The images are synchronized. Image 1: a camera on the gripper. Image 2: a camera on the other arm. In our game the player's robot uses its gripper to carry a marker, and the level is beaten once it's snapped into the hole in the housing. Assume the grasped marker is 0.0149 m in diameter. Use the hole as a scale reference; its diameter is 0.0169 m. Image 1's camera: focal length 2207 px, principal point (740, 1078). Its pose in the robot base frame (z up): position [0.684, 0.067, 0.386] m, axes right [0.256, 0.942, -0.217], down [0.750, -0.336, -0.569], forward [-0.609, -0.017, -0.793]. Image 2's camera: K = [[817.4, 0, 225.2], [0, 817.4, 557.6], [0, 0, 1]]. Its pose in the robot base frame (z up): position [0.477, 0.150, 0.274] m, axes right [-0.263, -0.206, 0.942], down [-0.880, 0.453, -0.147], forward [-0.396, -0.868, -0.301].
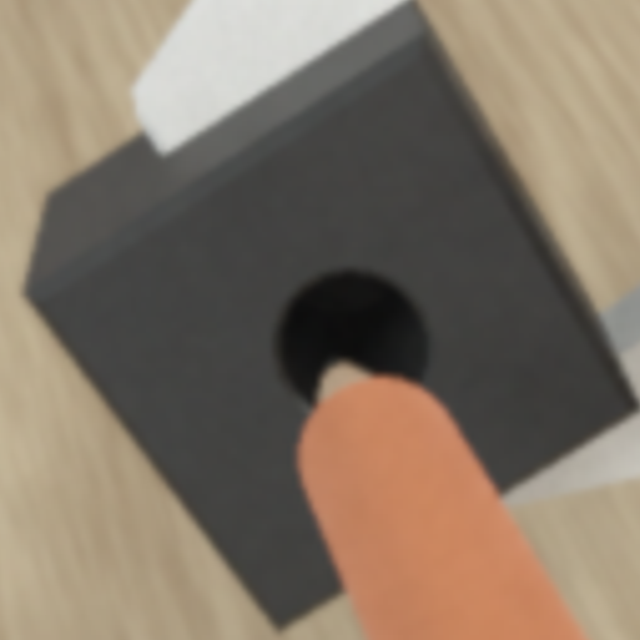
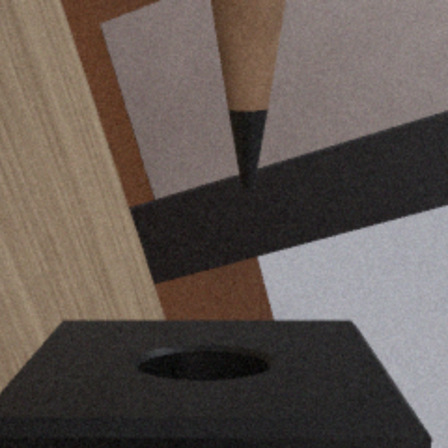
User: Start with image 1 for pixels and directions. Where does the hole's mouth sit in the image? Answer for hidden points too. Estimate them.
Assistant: (354, 350)
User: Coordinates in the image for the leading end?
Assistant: (333, 366)
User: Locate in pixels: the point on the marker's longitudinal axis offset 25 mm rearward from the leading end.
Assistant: (368, 436)
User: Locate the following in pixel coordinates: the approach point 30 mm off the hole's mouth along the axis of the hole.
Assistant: (368, 440)
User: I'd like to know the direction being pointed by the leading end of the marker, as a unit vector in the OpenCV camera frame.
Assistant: [-0.28, -0.52, 0.80]
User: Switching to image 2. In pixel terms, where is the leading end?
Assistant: (247, 188)
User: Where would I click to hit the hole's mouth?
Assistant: (204, 361)
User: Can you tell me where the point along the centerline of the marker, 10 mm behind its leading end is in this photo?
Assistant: (248, 89)
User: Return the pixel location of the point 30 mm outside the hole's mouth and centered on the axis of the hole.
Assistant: (200, 90)
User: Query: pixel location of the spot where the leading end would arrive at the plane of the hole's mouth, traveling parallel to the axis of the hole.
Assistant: (245, 360)
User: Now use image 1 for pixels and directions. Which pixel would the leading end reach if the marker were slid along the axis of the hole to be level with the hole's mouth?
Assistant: (326, 310)
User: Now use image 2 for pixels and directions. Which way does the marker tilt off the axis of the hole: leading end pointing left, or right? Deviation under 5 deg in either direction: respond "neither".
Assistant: neither
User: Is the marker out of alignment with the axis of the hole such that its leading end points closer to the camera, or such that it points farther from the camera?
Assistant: farther
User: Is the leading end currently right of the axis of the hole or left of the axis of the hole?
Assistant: right
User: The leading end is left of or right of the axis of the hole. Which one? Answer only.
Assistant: right
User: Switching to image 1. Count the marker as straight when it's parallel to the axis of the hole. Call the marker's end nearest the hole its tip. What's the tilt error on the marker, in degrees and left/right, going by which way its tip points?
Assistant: 6° left
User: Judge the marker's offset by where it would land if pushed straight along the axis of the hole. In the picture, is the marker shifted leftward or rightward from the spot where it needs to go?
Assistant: It's shifted leftward.
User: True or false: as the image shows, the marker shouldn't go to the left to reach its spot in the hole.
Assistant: True
